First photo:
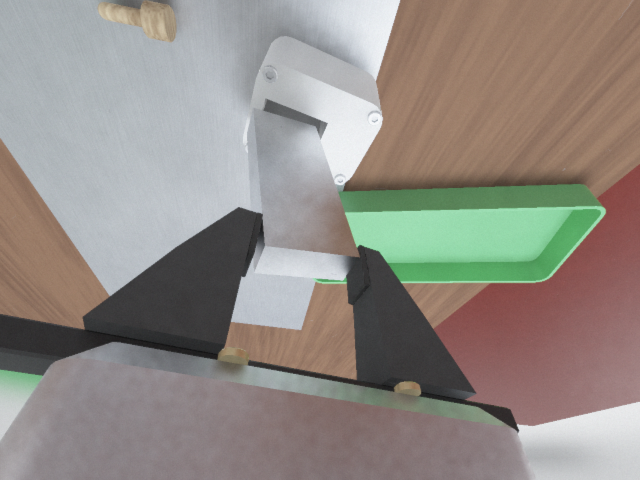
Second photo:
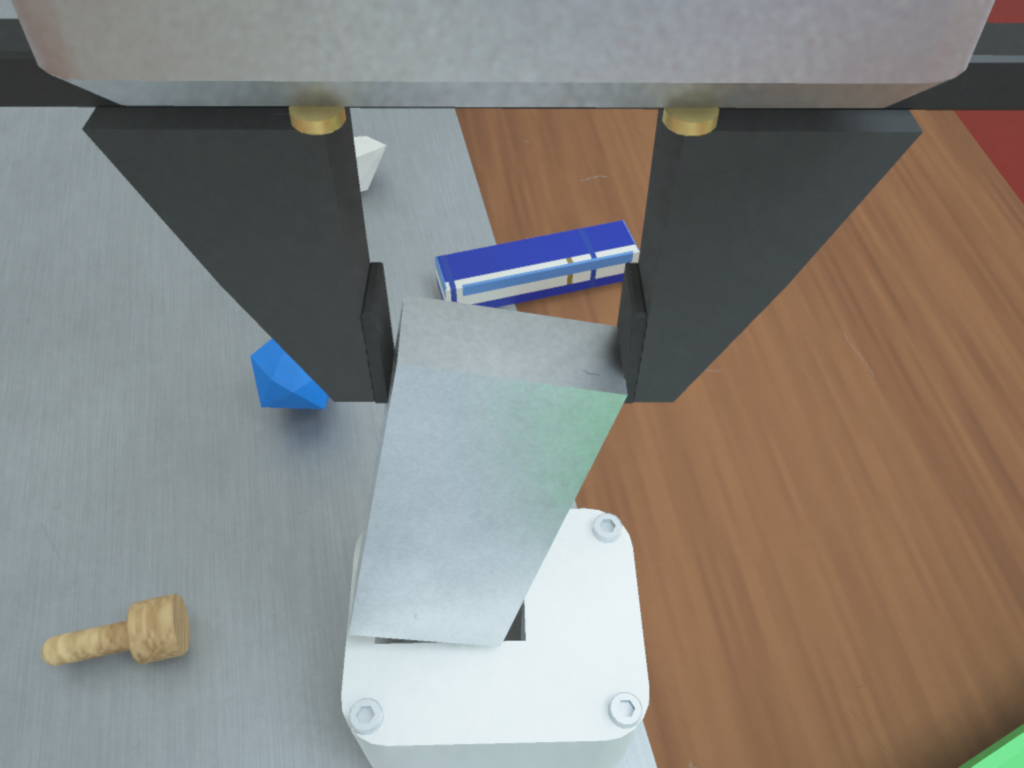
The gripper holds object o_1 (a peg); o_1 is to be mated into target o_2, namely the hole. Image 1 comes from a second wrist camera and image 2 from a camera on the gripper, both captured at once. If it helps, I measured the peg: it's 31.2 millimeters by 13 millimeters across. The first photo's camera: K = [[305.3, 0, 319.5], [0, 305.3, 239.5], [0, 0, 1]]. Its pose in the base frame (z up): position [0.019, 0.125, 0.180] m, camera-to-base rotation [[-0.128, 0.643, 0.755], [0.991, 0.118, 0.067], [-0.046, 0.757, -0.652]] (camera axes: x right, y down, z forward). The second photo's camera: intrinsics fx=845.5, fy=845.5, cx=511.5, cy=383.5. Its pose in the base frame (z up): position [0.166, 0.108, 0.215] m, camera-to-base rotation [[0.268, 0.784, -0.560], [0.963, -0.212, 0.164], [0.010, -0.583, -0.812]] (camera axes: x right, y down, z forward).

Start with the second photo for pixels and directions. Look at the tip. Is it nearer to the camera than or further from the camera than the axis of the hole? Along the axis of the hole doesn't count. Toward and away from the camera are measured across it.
Nearer
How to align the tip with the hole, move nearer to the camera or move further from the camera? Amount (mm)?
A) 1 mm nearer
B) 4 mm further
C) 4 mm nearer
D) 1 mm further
D
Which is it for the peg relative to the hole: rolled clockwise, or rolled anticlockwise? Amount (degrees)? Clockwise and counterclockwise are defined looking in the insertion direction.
Clockwise, 1 degree
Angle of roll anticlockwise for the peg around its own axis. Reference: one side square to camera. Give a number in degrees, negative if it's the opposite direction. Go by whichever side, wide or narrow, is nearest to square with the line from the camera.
14
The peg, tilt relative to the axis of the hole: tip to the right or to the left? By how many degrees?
Left, 13 degrees
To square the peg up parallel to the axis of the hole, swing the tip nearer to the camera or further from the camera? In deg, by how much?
Further, 3 degrees
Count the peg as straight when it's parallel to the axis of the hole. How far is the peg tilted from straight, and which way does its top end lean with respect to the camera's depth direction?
3 degrees, top end away from the camera
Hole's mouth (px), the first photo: [293, 123]
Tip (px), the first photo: [281, 129]
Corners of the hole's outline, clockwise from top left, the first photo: [265, 98], [328, 123], [318, 145], [258, 123]
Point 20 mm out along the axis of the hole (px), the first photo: [288, 145]
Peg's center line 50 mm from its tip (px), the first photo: [294, 196]
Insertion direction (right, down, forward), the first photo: [0.05, -0.76, 0.65]
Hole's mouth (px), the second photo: [450, 610]
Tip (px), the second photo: [427, 611]
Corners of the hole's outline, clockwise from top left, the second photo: [378, 581], [523, 578], [526, 640], [374, 644]
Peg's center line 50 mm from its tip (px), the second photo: [470, 478]
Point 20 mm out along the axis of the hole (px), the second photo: [446, 573]
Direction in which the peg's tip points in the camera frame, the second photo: [-0.22, 0.64, 0.74]
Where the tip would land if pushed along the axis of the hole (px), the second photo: [429, 620]
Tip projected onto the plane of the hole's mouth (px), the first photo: [283, 123]
